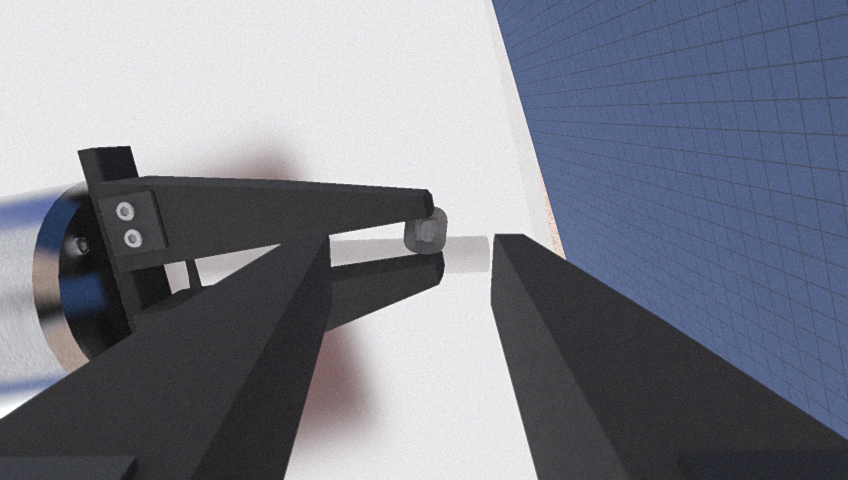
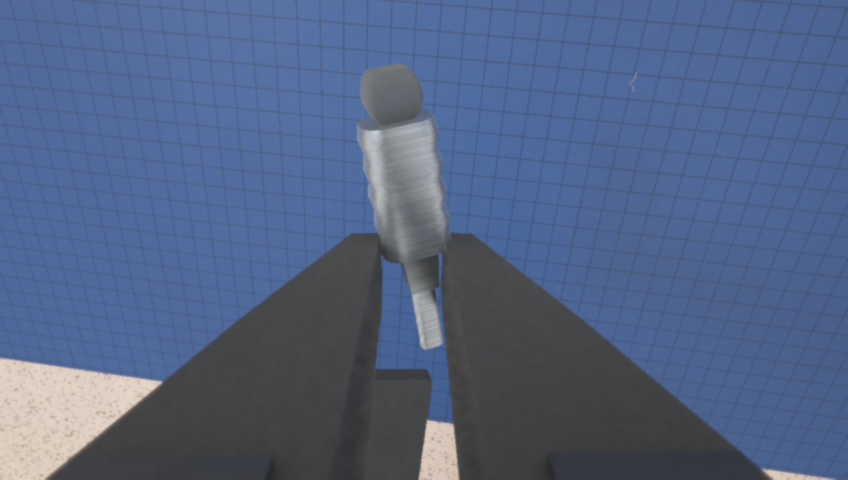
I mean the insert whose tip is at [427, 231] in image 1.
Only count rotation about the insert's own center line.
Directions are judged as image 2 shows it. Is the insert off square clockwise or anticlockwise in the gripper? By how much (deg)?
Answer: 17 degrees anticlockwise

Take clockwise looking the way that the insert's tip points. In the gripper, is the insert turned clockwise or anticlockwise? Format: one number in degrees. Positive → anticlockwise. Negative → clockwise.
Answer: +17

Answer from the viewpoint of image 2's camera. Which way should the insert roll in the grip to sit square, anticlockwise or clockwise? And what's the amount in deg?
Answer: 17 degrees clockwise
